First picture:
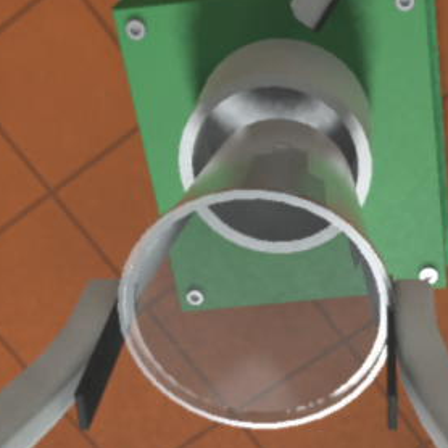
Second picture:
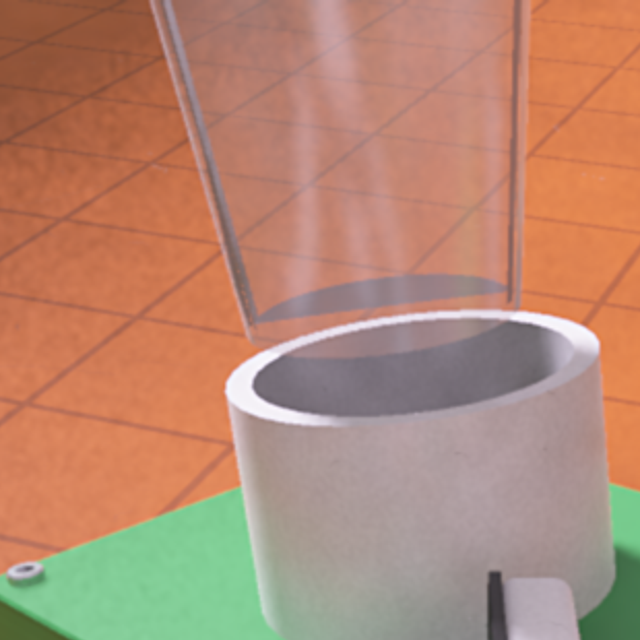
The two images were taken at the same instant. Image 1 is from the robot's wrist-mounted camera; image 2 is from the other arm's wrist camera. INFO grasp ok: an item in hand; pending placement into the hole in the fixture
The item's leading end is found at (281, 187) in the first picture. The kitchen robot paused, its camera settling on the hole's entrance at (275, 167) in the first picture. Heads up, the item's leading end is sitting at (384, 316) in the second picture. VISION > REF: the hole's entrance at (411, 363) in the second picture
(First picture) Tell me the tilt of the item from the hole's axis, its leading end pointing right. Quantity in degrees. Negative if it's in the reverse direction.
0
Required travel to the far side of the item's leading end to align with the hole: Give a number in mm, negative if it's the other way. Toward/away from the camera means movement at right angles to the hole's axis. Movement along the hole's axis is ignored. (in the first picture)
-2.1
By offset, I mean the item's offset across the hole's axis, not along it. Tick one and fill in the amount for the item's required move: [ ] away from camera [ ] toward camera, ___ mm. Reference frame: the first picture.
Toward camera, 2.1 mm
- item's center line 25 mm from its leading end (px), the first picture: (272, 233)
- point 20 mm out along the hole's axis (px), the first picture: (268, 201)
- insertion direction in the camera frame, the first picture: [0.00, -0.49, 0.87]
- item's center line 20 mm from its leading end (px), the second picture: (363, 153)
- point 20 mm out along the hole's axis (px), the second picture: (393, 203)
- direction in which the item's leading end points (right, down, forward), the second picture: [0.12, 0.90, 0.41]
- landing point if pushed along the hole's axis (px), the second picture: (389, 363)
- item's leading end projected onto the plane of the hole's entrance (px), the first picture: (282, 177)
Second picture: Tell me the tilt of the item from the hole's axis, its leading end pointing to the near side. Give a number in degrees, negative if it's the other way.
0
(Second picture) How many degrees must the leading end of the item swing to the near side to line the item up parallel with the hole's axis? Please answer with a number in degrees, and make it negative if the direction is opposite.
0
